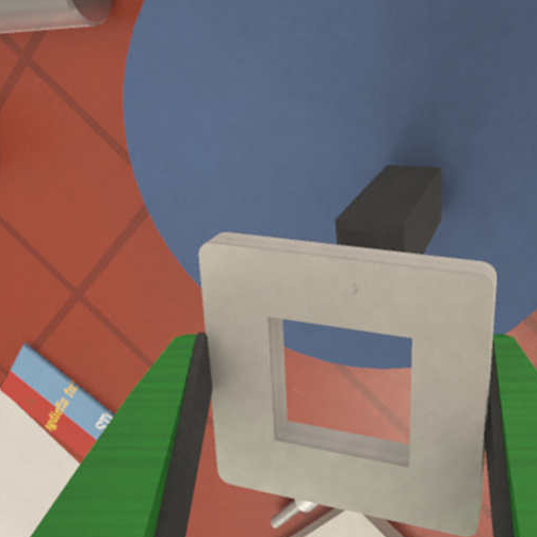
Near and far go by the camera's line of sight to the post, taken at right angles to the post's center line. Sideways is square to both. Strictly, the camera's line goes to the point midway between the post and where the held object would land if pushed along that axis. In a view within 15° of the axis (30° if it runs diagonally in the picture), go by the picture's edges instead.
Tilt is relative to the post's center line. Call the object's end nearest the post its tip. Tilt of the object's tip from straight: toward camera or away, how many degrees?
Away, 2°
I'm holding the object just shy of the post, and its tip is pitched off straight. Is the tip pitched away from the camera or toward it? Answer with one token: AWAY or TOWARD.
AWAY
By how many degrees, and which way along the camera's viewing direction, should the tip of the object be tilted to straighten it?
2° toward the camera
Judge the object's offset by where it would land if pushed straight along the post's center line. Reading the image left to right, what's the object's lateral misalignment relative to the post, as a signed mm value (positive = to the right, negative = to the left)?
+8 mm
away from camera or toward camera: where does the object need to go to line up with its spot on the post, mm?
toward camera, 13 mm
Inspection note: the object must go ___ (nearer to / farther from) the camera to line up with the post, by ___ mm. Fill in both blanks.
Nearer to, 13 mm
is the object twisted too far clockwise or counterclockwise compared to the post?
clockwise
